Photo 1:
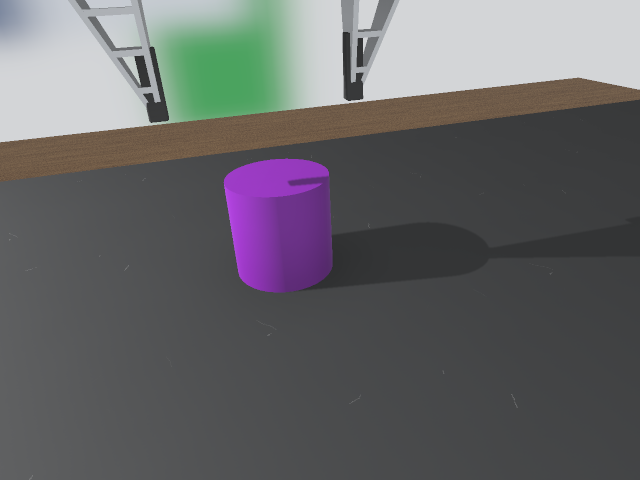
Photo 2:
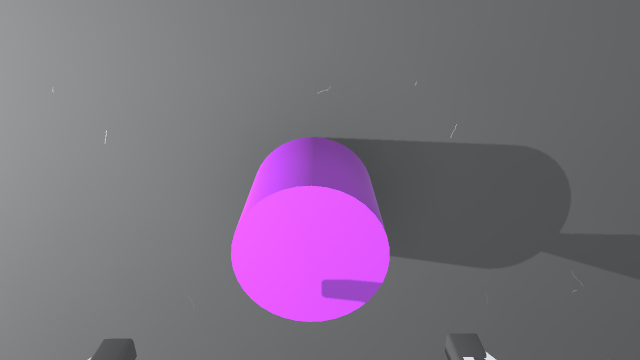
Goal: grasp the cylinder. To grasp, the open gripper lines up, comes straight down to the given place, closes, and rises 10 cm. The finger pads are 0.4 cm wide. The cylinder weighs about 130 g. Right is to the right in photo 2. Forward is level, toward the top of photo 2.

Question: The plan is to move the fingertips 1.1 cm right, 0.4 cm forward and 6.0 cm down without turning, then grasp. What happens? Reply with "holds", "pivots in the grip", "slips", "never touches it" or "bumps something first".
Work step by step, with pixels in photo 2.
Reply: Open fingertips: (218, 230) and (433, 227)
Their height above the table: 3.5 cm
Way in: clear.
The fingers overlap it by 2.2 cm from their tips.
Width at the pads: 5.6 cm
Once gripped, the pads press on it head-on.
Weight: about 130 g
Center of mass: (311, 221), 0.1 cm horizontally from the middle of where it's gripped
The pads can hold that.
Answer: holds
